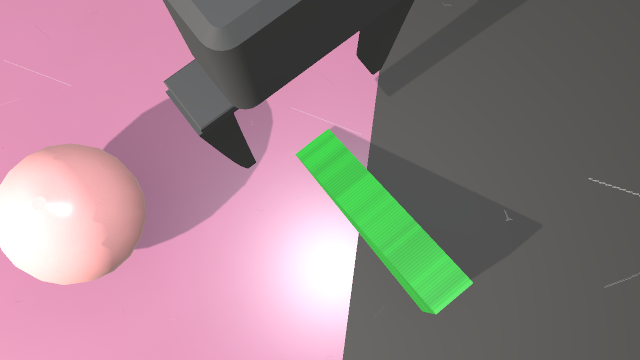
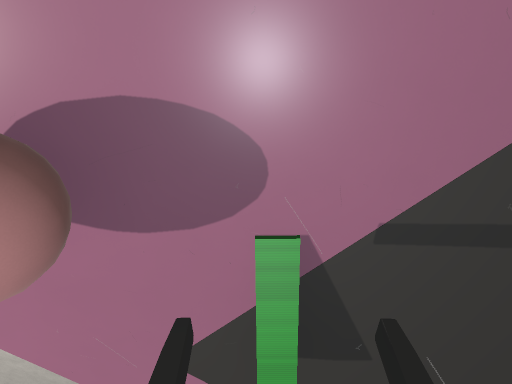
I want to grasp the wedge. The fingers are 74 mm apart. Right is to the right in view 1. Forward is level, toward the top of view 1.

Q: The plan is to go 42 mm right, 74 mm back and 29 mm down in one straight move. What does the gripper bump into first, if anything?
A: Nothing
